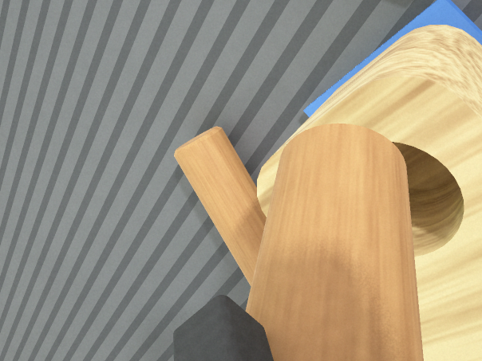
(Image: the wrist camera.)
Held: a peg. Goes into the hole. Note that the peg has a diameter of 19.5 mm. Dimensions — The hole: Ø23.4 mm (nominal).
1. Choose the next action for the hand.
Swing the peg's tail end 16 degrees left and 11 degrees closer to the camera, pivoting on its tip. Shift the peg 9.2 mm right and 7.6 mm farther from the camera. Then slide it straight in.

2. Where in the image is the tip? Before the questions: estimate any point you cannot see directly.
x=340, y=166

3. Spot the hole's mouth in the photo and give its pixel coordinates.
x=387, y=201

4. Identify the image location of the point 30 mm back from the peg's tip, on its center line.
x=328, y=329

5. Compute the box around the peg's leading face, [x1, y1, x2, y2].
[288, 125, 396, 203]

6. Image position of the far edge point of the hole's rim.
x=362, y=247

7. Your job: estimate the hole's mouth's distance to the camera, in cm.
9.5 cm

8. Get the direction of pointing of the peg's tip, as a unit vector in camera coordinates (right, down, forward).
[0.33, -0.60, 0.73]

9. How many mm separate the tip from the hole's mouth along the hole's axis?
10.0 mm

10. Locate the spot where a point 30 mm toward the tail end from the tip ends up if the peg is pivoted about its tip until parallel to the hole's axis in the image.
x=273, y=268

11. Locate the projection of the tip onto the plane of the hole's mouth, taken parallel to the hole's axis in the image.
x=354, y=145
